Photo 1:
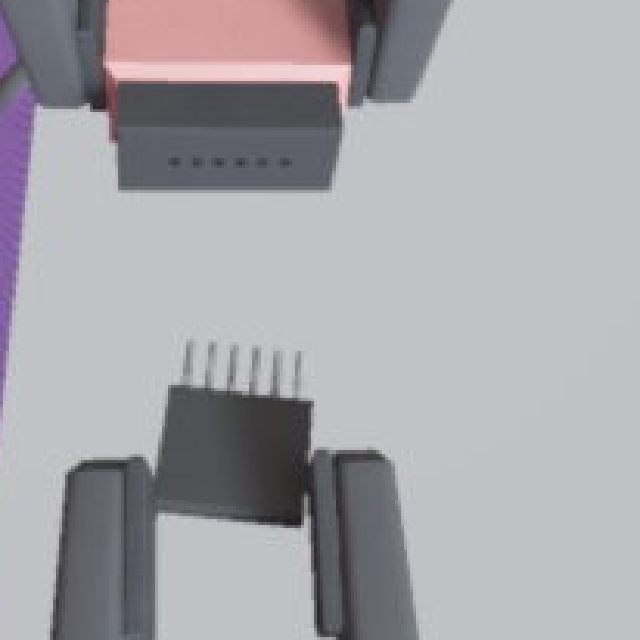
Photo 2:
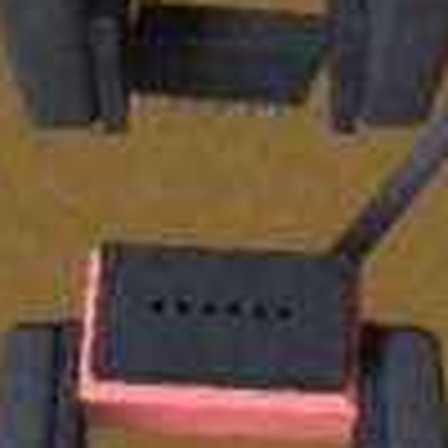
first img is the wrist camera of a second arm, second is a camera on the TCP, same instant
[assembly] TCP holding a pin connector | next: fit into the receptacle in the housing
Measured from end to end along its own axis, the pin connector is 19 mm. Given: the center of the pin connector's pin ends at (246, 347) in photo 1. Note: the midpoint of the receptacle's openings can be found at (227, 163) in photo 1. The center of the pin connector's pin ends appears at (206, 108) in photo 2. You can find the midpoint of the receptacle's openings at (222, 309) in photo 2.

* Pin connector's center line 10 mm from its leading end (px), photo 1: (237, 430)
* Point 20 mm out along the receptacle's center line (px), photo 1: (231, 324)
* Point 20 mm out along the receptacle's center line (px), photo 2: (222, 249)
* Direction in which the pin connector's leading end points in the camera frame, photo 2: [-0.18, 0.40, 0.90]
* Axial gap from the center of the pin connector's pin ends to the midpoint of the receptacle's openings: 16 mm
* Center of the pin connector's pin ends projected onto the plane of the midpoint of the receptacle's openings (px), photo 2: (207, 165)
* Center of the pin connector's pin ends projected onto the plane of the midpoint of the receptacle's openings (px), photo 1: (242, 230)
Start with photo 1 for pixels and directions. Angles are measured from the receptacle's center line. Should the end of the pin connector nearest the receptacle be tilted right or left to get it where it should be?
left
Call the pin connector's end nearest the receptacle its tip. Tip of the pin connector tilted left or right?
Right
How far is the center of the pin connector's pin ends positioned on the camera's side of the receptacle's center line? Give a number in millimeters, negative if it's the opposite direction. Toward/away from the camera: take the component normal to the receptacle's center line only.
-15
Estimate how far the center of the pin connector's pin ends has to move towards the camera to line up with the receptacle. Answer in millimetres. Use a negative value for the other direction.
15
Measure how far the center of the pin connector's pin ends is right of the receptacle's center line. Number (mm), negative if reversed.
2
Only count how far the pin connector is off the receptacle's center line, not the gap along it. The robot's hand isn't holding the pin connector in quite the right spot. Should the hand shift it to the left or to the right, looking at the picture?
It should shift it to the left.
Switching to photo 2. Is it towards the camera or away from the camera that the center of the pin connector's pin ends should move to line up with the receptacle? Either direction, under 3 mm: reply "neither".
Towards
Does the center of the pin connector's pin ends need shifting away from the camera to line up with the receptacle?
No
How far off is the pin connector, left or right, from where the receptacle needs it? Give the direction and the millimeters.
1 mm left
